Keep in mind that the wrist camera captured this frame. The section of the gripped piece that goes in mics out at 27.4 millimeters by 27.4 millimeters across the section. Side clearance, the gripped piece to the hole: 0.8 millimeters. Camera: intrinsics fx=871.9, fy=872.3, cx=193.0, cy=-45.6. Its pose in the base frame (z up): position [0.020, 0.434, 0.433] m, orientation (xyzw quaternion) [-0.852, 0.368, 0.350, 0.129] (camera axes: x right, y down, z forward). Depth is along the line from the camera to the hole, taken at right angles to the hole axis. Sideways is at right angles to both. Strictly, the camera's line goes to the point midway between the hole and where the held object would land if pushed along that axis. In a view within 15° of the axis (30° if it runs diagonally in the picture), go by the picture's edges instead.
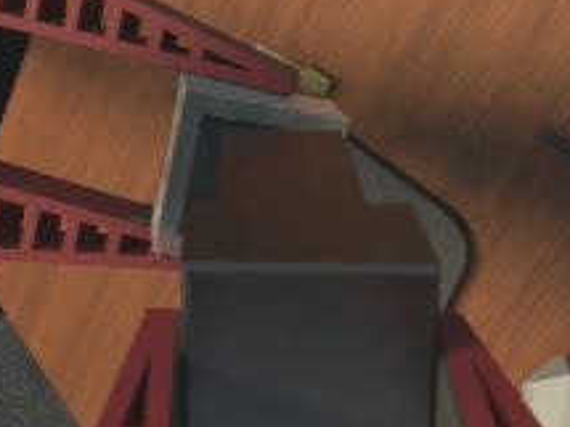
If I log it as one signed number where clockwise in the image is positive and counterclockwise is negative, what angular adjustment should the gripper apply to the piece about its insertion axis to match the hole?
12°

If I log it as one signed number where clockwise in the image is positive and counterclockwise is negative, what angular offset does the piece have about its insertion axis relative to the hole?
-12°

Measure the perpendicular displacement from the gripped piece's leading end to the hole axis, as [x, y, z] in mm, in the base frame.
[-3.8, 2.4, 4.5]

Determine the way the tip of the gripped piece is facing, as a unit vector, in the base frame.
[-0.36, 0.56, -0.74]

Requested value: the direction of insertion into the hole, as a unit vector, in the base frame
[-0.50, 0.52, -0.69]

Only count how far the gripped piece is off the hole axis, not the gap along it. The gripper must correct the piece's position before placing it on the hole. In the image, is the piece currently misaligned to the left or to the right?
To the right

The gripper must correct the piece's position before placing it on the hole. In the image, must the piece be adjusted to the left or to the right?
To the left

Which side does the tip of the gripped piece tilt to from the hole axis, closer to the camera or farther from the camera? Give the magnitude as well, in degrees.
closer, 5 degrees

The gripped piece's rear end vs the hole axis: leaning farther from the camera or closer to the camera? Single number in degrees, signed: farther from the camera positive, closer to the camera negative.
+5

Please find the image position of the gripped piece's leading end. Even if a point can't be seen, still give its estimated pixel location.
(279, 184)

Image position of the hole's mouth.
(251, 186)

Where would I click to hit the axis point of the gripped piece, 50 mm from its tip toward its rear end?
(296, 304)

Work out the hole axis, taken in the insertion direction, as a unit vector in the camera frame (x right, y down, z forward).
[-0.04, -0.04, 1.00]

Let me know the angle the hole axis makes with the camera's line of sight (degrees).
18 degrees

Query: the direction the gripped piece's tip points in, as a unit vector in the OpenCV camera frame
[0.04, -0.16, 0.99]

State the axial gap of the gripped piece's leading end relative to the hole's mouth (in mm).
3 mm

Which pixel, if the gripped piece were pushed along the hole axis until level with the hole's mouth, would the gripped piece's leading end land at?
(277, 181)

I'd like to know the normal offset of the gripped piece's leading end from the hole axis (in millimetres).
6 mm
